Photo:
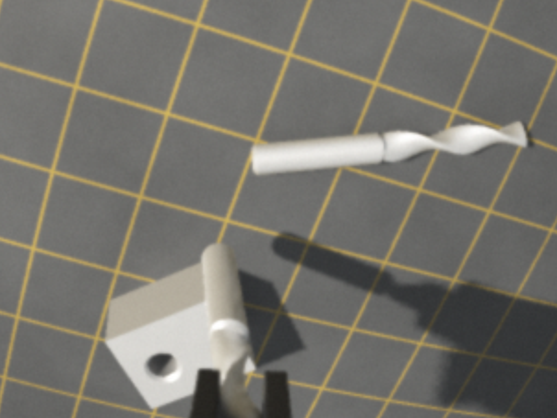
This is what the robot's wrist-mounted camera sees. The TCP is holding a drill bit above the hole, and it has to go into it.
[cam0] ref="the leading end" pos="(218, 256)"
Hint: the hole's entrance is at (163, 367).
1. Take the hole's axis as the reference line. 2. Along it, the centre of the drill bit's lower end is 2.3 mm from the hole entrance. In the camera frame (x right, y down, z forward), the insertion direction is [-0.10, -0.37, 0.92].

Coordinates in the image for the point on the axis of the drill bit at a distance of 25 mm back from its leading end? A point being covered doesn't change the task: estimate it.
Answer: (225, 307)
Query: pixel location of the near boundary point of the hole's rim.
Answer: (162, 355)
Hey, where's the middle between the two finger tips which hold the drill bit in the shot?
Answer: (241, 401)
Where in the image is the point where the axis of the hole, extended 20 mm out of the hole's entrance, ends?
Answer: (163, 411)
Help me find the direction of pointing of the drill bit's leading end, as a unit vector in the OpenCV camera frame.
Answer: [-0.10, -0.37, 0.92]
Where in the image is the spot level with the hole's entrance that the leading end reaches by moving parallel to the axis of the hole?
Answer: (217, 251)
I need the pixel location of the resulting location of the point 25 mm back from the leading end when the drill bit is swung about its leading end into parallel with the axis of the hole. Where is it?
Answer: (225, 307)
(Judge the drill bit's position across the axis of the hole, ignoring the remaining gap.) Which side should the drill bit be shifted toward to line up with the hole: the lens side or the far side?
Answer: the far side
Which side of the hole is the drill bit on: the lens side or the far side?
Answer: the lens side
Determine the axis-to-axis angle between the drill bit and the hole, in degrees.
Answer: 0
